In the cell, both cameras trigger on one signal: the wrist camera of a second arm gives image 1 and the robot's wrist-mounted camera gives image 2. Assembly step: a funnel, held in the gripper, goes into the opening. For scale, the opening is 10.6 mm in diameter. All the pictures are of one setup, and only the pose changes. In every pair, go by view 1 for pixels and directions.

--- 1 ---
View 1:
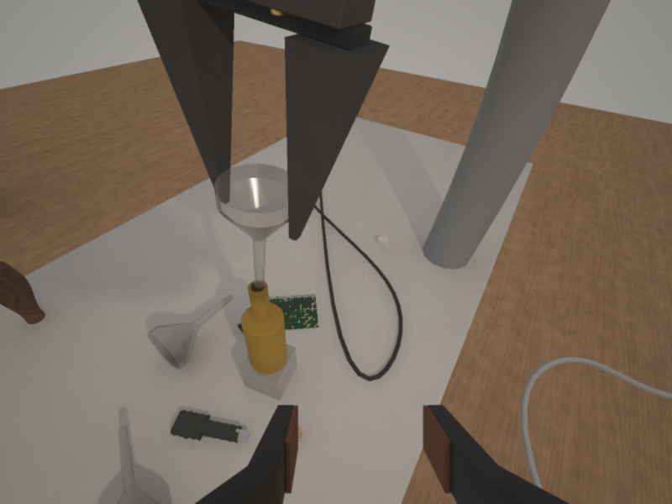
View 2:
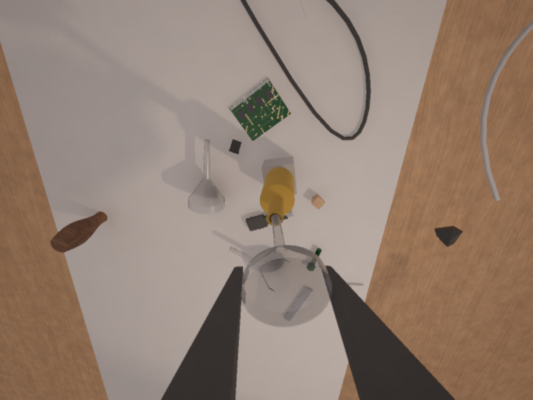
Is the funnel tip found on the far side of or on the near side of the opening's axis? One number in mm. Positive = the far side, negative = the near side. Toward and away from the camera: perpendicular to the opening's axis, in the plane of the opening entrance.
1

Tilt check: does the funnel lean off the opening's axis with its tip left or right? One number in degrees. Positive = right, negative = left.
-5

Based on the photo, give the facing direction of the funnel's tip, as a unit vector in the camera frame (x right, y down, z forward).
[-0.14, 0.69, 0.71]

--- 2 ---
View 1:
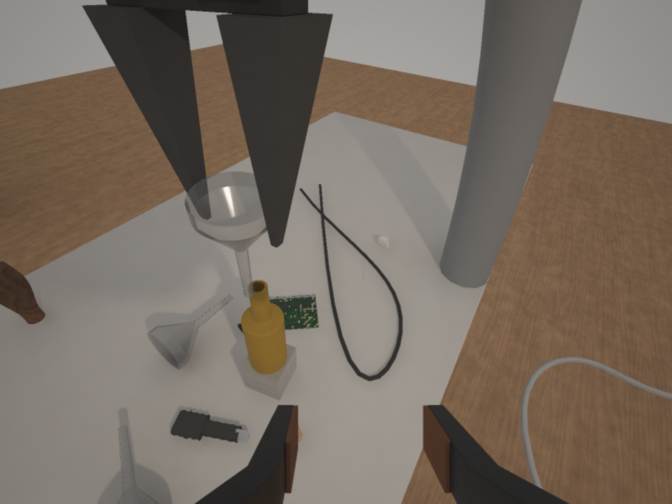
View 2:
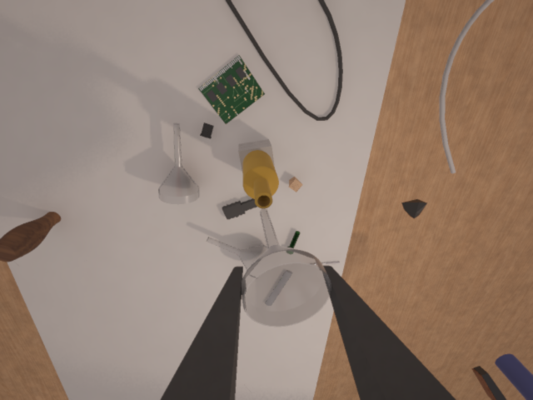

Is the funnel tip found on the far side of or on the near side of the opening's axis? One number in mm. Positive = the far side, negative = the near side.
-7

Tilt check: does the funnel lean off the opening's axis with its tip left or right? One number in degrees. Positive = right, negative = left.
-1

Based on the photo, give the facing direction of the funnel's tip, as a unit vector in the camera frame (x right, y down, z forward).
[-0.07, 0.68, 0.73]

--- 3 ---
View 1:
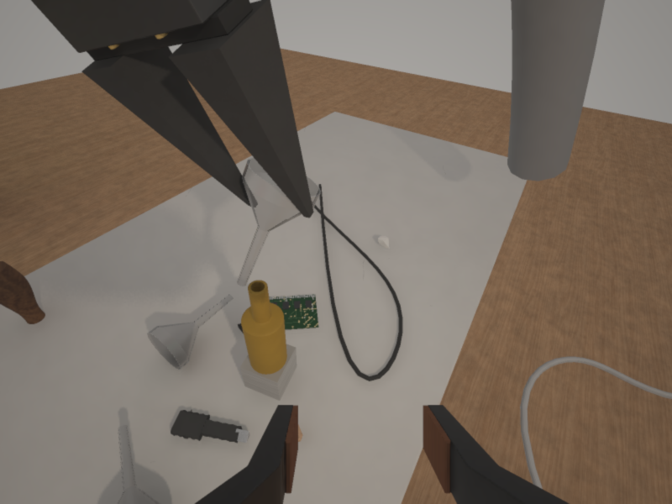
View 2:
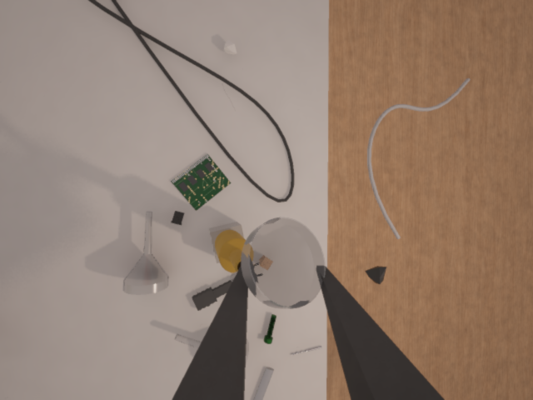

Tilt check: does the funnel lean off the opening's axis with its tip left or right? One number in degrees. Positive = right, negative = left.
-26

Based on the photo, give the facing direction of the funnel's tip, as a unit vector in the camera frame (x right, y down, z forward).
[-0.42, 0.79, 0.44]

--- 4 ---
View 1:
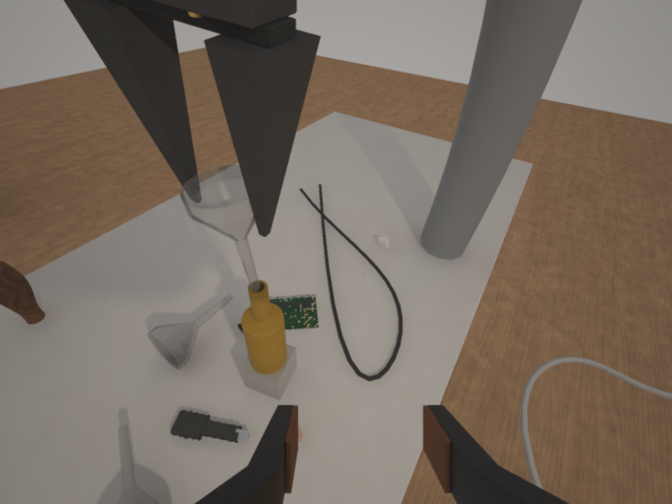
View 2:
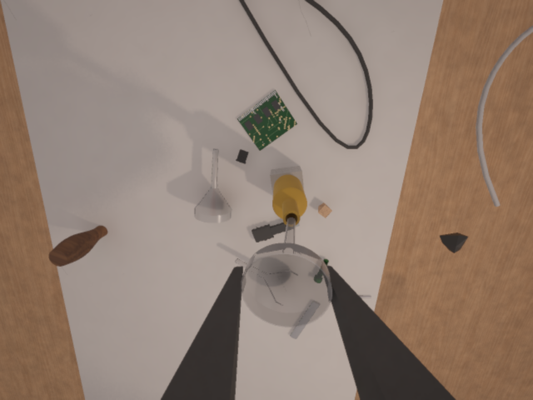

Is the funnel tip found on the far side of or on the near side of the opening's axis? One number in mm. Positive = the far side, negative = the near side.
-1

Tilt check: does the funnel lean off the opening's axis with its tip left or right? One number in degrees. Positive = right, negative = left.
5

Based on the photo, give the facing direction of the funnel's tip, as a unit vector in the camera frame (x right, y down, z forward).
[0.06, 0.74, 0.67]
